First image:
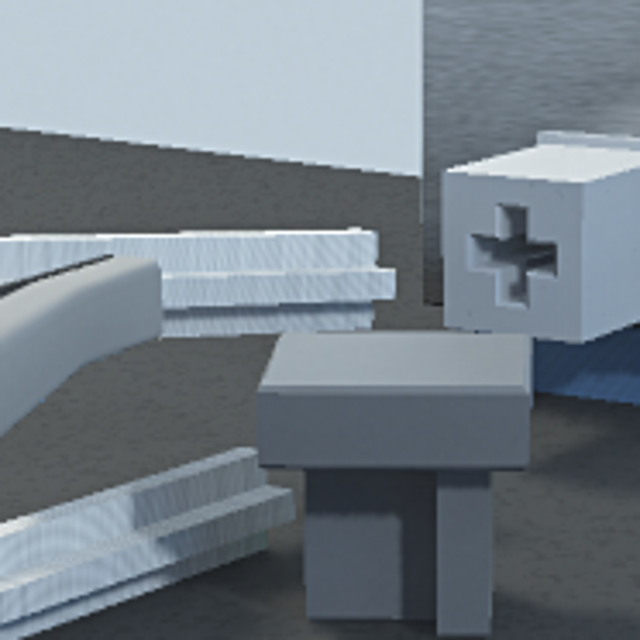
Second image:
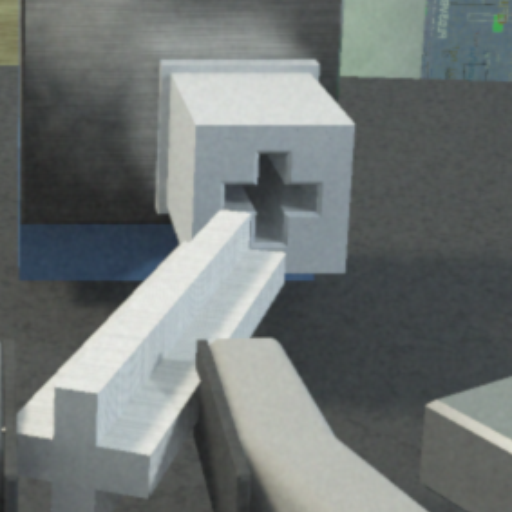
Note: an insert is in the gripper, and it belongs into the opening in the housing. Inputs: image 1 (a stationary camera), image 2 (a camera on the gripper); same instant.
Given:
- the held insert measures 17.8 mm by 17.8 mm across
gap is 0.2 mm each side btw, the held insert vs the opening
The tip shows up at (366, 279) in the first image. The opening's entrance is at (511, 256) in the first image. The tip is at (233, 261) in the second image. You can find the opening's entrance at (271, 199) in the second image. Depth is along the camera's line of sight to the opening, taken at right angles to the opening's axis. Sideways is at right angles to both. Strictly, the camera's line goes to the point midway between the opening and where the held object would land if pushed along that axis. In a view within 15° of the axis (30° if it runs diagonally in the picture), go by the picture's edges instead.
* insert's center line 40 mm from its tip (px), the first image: (186, 284)
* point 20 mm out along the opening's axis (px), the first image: (458, 273)
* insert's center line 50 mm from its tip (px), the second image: (161, 352)
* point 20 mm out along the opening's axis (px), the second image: (291, 235)
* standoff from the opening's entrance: 32.1 mm
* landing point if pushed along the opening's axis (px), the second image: (207, 201)
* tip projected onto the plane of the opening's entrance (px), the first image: (455, 252)
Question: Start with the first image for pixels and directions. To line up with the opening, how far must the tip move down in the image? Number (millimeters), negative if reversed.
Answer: +4.0
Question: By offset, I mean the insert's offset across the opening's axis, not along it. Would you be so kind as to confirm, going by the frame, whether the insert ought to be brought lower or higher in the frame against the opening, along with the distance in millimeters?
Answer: Lower, 4.0 mm
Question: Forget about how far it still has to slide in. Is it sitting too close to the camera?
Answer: No
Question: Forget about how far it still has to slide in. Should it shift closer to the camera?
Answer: Yes
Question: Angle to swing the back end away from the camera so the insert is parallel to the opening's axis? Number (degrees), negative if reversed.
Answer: -18.0
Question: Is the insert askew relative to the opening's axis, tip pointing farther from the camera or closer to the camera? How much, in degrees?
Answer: closer, 18.0°
